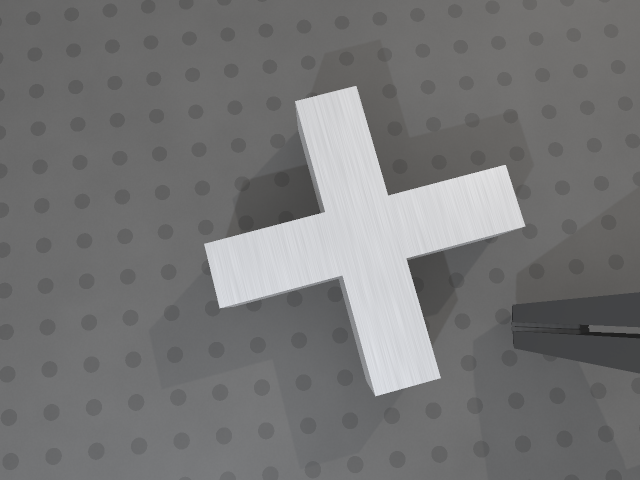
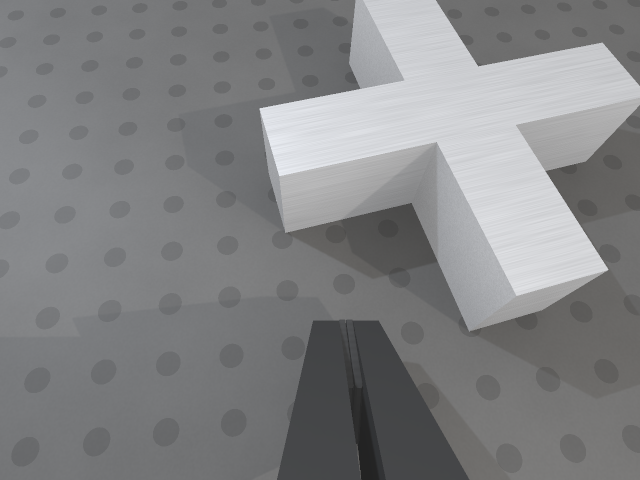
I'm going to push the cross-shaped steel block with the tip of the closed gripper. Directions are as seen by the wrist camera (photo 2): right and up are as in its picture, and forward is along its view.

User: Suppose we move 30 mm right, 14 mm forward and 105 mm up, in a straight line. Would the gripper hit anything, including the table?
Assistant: Yes

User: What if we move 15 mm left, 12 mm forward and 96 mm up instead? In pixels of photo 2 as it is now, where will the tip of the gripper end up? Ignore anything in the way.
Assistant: (295, 28)
